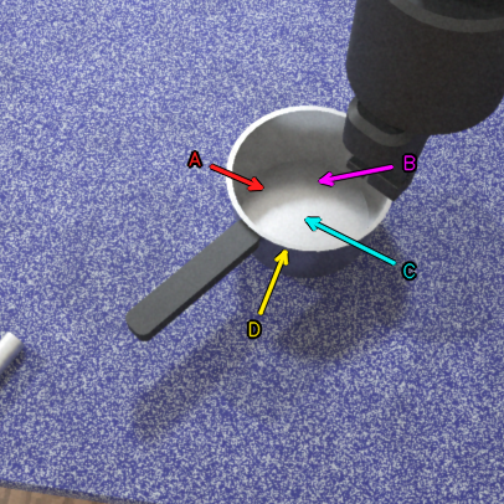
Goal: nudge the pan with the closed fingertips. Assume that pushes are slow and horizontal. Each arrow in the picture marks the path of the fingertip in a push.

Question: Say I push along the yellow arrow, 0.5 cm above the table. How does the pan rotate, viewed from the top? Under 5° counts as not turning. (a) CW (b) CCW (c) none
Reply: c
